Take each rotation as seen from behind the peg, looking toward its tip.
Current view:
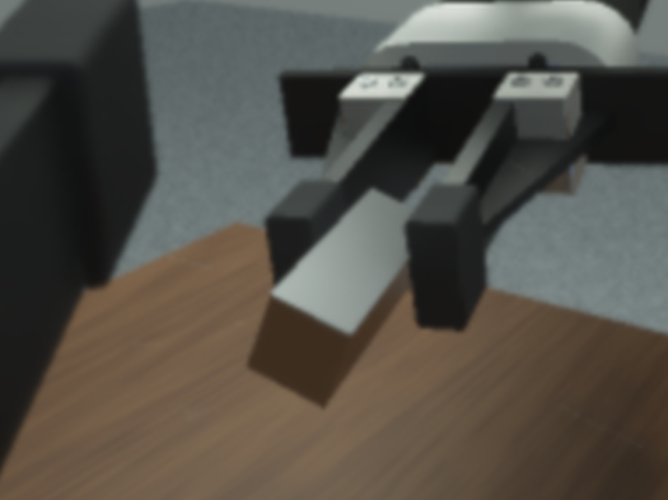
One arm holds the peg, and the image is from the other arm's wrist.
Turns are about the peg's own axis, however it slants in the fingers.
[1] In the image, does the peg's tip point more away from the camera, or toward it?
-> toward

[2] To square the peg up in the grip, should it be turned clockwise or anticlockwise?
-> clockwise
